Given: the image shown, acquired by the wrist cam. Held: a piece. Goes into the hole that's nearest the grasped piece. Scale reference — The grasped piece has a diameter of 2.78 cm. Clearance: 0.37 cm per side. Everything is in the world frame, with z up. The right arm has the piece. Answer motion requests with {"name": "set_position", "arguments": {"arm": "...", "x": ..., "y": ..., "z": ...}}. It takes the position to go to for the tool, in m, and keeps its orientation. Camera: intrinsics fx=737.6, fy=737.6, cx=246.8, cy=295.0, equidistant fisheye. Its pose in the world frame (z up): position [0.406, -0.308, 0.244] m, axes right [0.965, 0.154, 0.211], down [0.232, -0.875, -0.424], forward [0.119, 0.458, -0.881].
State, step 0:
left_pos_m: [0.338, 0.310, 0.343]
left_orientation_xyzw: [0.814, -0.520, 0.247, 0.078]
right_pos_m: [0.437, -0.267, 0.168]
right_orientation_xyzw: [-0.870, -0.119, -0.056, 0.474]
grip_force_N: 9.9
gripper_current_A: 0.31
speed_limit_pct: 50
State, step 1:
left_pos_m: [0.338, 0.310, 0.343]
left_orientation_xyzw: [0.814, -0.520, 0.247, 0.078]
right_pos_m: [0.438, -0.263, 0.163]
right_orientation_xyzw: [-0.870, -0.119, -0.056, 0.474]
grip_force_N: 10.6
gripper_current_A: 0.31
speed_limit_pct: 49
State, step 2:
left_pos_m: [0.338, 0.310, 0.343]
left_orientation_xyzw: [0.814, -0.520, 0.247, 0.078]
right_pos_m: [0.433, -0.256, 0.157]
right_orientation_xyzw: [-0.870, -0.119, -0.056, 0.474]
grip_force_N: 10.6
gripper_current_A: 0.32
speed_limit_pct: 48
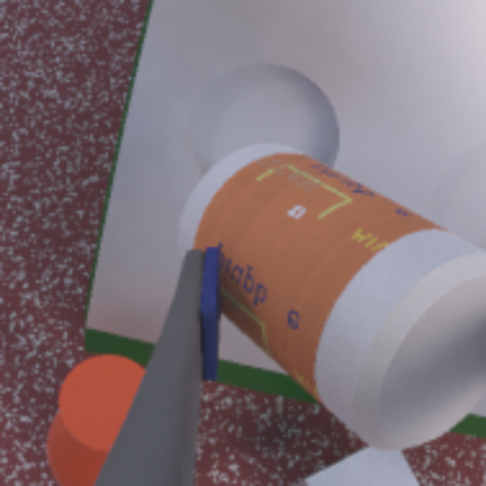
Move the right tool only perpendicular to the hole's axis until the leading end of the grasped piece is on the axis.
{"name": "set_position", "arguments": {"arm": "right", "x": 0.436, "y": -0.257, "z": 0.156}}
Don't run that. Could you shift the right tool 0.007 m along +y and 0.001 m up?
{"name": "set_position", "arguments": {"arm": "right", "x": 0.433, "y": -0.249, "z": 0.158}}
